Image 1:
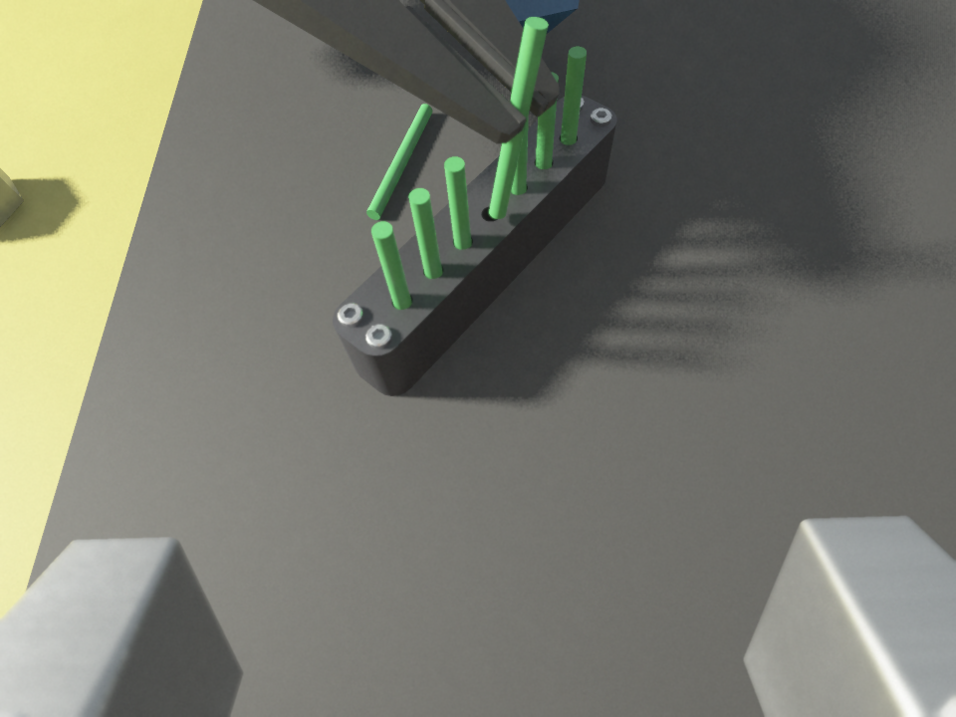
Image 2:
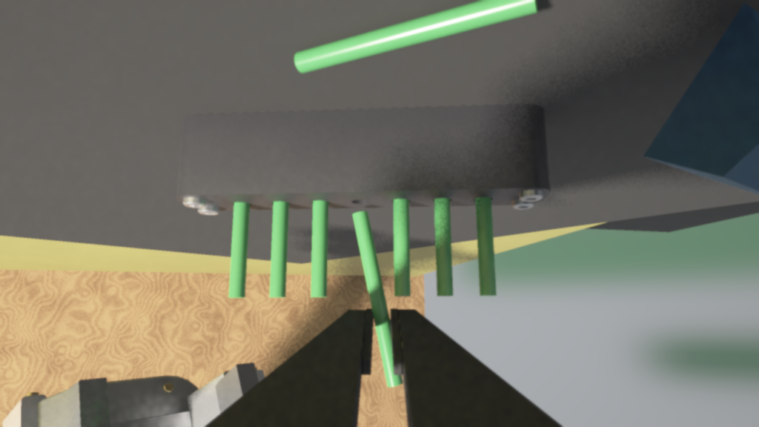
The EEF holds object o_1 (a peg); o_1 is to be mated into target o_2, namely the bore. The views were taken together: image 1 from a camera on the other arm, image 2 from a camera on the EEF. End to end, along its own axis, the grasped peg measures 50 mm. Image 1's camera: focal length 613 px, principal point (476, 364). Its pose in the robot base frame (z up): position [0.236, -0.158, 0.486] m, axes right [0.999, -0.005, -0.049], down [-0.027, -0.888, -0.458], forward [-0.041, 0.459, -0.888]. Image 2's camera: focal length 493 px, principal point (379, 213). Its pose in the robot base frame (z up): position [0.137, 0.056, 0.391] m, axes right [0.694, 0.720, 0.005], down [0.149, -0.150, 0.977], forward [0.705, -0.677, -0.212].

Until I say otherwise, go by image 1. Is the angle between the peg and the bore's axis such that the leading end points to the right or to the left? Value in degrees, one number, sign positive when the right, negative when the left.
-10
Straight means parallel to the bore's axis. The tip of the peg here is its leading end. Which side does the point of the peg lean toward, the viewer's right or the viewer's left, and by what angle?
The viewer's left, 10°
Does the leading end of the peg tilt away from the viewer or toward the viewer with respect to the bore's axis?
toward
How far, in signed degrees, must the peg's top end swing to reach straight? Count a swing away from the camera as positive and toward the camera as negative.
-6°
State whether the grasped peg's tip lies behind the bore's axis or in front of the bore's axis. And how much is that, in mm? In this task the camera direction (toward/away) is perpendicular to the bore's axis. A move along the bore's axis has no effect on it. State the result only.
2.2 mm in front
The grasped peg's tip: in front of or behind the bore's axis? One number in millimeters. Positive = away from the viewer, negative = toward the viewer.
-2.2
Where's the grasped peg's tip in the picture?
(497, 213)
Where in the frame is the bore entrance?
(491, 213)
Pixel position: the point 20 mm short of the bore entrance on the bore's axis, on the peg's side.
(488, 158)
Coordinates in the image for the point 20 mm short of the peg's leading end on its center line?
(510, 149)
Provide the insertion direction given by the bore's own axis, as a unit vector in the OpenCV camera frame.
[0.05, 0.46, 0.89]
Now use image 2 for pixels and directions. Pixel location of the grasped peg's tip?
(360, 213)
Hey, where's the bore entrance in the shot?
(360, 201)
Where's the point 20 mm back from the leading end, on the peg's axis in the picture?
(373, 279)
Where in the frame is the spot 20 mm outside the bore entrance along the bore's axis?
(360, 270)
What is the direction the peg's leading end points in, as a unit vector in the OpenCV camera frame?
[-0.21, -0.97, 0.16]
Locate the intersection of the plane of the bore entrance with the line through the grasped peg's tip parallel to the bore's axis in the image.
(360, 204)
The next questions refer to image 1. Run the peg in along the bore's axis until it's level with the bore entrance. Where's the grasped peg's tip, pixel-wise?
(497, 219)
